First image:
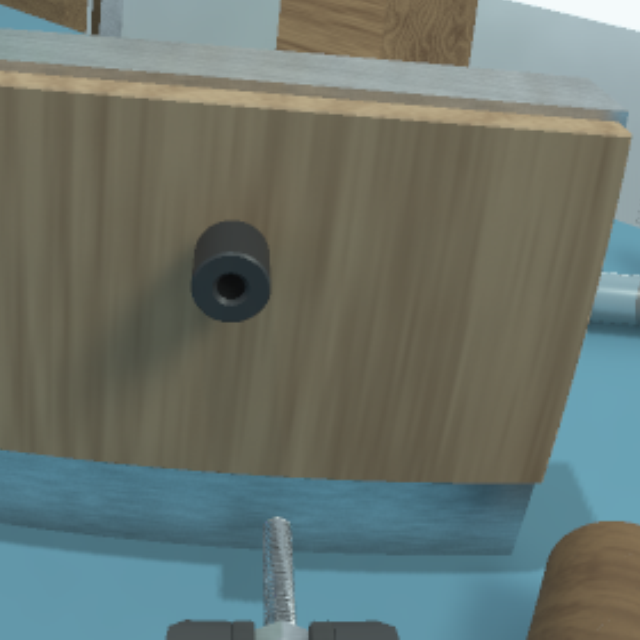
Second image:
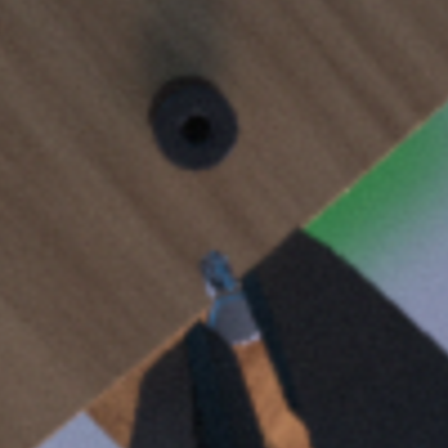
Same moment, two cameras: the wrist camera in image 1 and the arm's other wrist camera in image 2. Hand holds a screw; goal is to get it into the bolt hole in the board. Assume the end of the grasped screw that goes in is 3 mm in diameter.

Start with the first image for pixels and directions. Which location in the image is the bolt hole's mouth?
[231, 289]
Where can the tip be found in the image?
[277, 527]
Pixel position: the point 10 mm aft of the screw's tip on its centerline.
[279, 596]
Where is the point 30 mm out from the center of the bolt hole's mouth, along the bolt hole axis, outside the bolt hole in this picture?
[227, 403]
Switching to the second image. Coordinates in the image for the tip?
[213, 264]
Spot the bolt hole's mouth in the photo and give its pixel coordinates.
[196, 130]
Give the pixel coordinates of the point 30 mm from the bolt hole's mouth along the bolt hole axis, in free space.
[223, 178]
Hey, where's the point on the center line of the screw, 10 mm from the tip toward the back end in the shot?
[225, 294]
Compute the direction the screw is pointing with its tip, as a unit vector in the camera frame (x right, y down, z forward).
[0.04, -0.19, 0.98]
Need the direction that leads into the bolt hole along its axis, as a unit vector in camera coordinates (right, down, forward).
[0.04, -0.19, 0.98]
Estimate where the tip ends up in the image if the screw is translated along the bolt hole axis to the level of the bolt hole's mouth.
[169, 157]
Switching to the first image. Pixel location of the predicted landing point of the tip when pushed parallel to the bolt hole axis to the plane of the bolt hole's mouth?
[267, 290]
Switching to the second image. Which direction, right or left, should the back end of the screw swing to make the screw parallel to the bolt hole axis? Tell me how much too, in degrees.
0°
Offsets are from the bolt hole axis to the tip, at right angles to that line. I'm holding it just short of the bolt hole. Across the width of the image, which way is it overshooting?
To the left.
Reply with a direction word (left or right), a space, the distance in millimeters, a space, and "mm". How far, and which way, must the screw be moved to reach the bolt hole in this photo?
right 4 mm
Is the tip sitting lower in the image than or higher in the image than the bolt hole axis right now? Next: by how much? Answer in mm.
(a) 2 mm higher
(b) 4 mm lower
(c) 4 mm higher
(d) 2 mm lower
b
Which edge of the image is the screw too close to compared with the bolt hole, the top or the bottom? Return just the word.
bottom
